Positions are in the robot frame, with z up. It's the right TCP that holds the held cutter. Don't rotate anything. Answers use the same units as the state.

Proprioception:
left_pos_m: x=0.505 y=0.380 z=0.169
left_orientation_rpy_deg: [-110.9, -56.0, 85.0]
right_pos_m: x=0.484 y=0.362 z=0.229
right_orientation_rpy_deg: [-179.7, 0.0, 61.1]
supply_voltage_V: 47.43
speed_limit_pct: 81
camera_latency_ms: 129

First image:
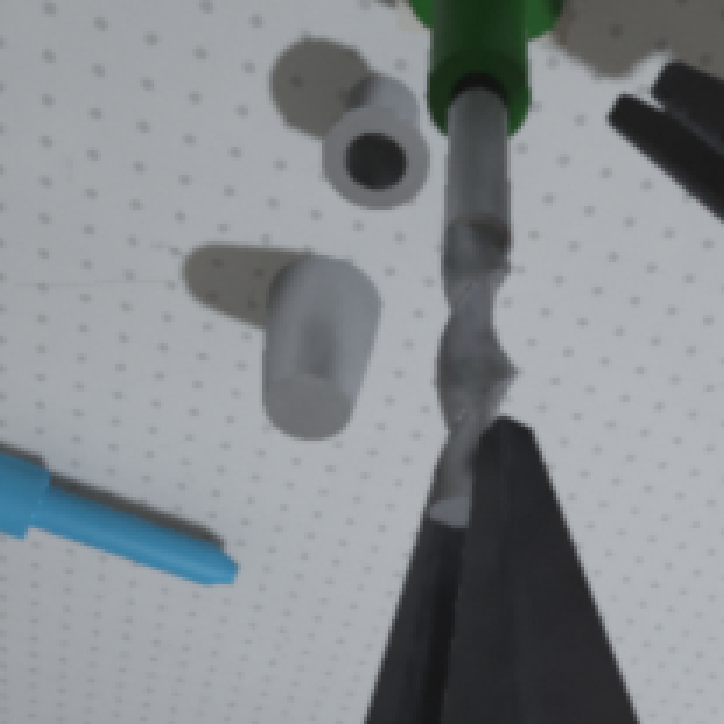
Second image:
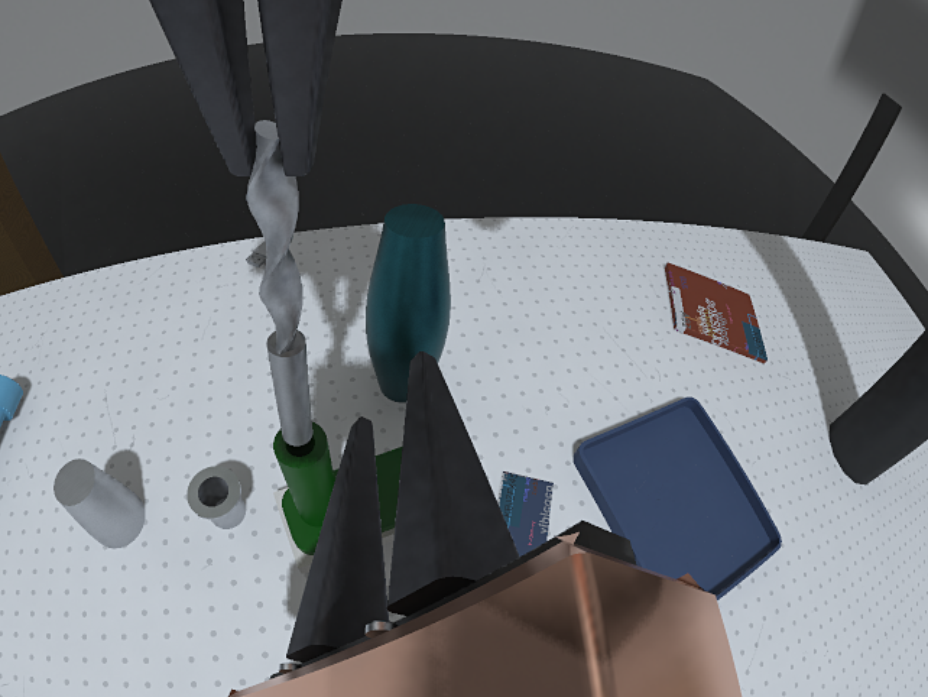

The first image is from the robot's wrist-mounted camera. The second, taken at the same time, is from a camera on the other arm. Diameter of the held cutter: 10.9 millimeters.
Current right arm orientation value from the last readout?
[-179.7, 0.0, 61.1]
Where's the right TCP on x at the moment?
0.484 m
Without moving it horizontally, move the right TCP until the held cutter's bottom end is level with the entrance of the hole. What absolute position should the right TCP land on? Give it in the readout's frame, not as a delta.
x=0.484 y=0.362 z=0.222
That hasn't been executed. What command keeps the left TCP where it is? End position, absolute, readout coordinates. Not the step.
x=0.505 y=0.380 z=0.169
